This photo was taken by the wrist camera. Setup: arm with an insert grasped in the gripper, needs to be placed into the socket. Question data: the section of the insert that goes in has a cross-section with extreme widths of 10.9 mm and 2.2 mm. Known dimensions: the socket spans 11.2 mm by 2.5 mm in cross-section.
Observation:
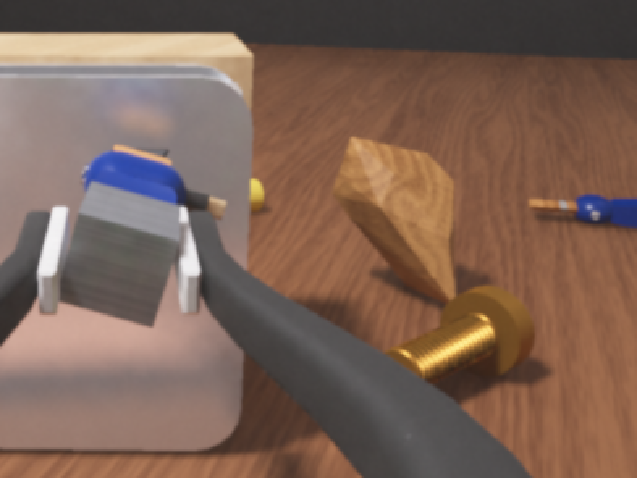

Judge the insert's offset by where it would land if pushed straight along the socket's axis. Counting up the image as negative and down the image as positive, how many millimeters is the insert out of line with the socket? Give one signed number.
-3 mm
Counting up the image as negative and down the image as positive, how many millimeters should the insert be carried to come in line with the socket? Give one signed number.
+3 mm
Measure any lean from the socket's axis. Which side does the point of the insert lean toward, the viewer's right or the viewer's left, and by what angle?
The viewer's right, 3°
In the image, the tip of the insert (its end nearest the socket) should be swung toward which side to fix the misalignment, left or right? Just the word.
left
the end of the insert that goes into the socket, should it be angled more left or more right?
left
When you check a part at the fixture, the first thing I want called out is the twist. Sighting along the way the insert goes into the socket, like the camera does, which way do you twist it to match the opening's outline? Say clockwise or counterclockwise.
counterclockwise
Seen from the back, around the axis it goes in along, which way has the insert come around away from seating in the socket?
Clockwise
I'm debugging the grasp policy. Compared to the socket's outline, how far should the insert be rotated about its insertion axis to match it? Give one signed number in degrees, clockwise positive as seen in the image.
-15°
